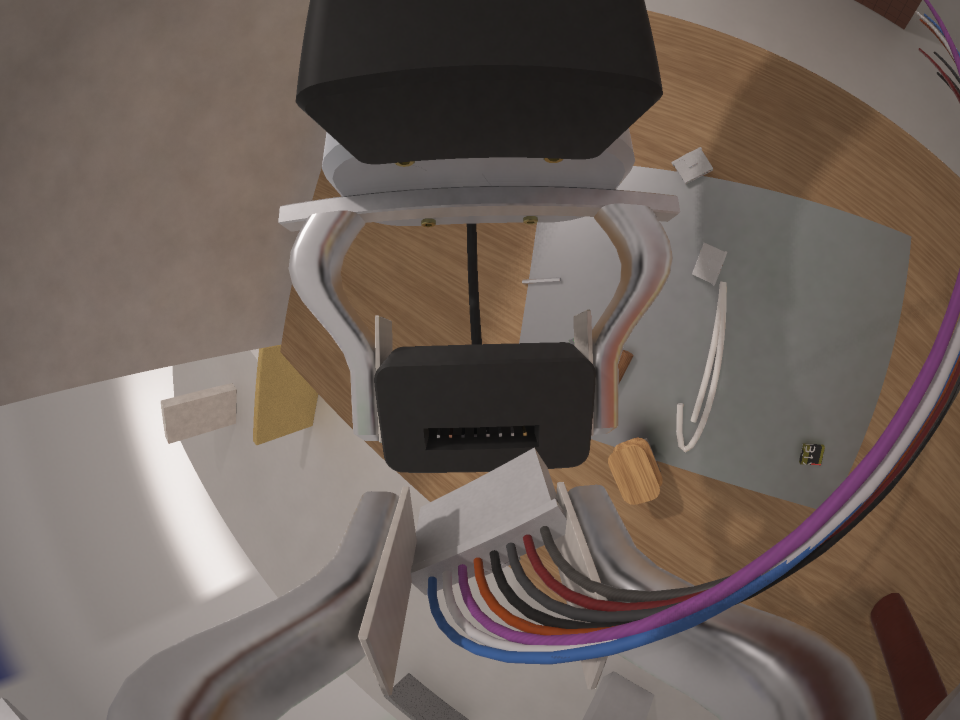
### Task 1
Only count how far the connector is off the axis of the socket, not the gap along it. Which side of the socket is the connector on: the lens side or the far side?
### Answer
the far side
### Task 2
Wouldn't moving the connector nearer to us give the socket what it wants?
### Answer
Yes
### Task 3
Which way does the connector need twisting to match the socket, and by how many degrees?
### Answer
Clockwise, 30°
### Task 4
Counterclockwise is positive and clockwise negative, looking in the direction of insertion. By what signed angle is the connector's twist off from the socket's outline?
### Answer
+30°
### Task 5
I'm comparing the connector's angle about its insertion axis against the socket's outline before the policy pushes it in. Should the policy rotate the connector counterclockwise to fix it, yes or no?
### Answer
No.
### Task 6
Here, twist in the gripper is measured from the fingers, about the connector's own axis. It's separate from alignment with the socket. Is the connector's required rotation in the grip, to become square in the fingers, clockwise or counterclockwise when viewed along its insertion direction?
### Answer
Clockwise
